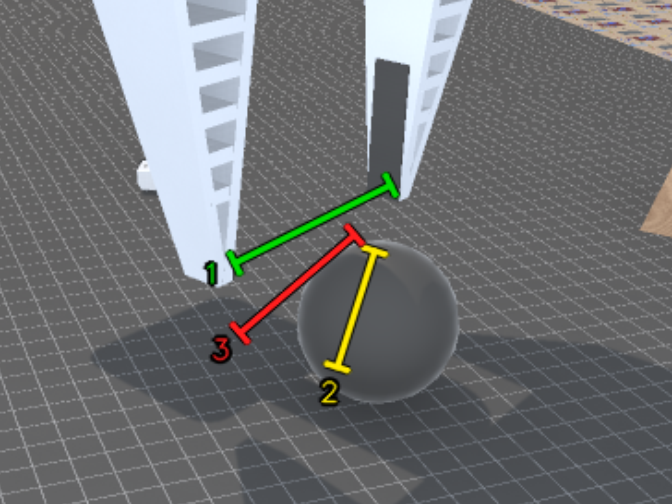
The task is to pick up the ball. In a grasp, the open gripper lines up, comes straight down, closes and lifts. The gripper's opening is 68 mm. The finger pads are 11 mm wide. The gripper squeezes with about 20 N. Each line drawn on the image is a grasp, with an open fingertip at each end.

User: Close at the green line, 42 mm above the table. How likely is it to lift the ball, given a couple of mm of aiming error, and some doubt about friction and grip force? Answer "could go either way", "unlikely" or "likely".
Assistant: unlikely
